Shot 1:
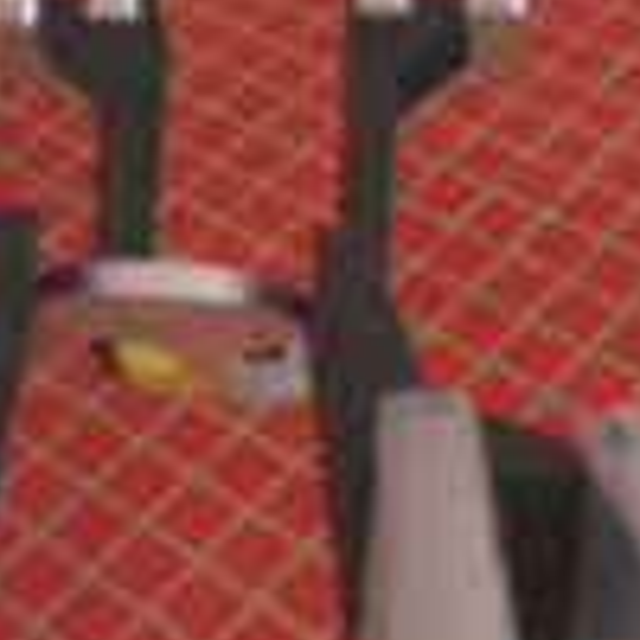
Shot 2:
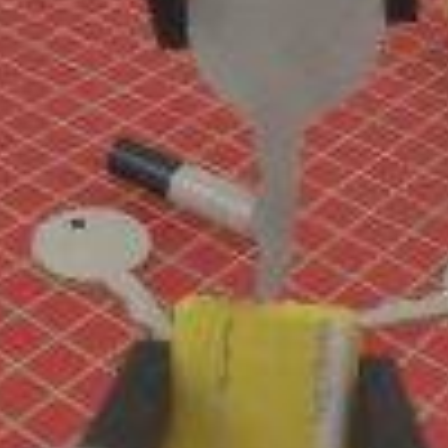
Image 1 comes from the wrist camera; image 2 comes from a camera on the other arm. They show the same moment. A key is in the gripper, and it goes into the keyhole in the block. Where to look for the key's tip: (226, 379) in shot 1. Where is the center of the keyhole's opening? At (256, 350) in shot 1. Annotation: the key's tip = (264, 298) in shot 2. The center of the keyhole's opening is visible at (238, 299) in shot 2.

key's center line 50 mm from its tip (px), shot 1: (151, 284)
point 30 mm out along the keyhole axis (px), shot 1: (217, 324)
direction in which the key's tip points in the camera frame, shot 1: [0.17, 0.31, 0.93]
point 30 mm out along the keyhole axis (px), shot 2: (257, 86)
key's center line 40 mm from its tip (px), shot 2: (286, 15)
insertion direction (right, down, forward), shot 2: [-0.09, 1.00, 0.02]
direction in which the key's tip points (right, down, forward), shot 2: [-0.08, 0.99, 0.13]
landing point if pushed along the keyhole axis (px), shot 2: (264, 300)
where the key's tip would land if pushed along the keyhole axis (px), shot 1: (227, 379)
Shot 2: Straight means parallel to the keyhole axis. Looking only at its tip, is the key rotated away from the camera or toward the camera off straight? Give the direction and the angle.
Away from the camera, 5.9°
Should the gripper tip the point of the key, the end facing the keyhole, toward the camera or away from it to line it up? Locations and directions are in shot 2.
Toward the camera
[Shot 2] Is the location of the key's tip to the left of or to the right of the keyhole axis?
right
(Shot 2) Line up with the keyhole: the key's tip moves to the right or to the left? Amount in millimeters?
left, 3.6 mm
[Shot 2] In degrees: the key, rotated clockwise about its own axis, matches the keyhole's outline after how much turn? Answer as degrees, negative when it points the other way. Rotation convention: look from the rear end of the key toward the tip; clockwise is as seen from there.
1.2
